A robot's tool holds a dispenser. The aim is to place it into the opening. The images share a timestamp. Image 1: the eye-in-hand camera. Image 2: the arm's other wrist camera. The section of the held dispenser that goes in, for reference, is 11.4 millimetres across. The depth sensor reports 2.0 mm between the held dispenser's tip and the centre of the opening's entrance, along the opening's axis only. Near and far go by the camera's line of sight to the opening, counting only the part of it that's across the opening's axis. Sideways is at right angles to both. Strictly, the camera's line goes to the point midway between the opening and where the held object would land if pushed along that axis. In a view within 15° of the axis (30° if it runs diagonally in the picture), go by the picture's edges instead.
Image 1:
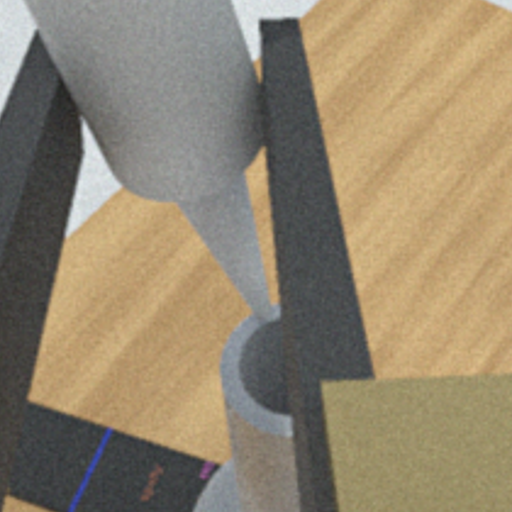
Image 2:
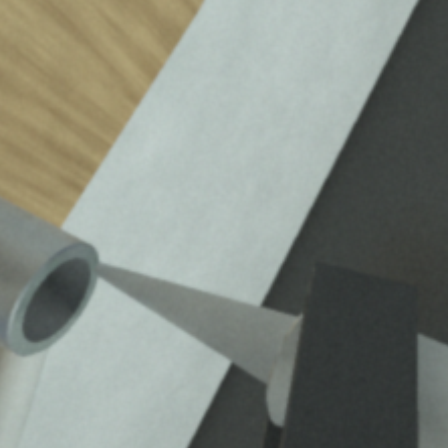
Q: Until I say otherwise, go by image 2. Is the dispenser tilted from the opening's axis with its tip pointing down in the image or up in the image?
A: down
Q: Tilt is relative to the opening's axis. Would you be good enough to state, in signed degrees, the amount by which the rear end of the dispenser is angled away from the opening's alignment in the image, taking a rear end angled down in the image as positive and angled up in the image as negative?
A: -2.9°
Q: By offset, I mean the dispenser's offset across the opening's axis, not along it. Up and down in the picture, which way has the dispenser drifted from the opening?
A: Up
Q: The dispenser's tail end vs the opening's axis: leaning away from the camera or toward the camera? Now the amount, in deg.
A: toward, 9.8°
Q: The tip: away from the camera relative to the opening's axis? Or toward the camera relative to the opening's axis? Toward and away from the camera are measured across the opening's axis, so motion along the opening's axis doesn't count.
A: away
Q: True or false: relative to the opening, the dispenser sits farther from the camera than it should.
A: True
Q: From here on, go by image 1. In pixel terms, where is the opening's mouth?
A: [294, 364]
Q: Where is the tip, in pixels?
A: [264, 313]
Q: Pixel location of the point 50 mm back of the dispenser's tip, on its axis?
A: [167, 85]
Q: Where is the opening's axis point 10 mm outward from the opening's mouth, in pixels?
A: [290, 319]
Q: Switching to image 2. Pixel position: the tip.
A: [99, 269]
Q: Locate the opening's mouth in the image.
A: [57, 299]
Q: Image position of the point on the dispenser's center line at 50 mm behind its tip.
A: [352, 381]
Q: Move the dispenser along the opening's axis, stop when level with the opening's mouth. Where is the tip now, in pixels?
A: [89, 264]
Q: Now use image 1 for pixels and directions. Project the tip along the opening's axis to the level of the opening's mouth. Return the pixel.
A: [264, 322]
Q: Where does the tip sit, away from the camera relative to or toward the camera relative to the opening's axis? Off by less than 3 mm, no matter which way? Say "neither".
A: away
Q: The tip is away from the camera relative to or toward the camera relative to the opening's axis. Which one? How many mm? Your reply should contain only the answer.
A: away, 7 mm
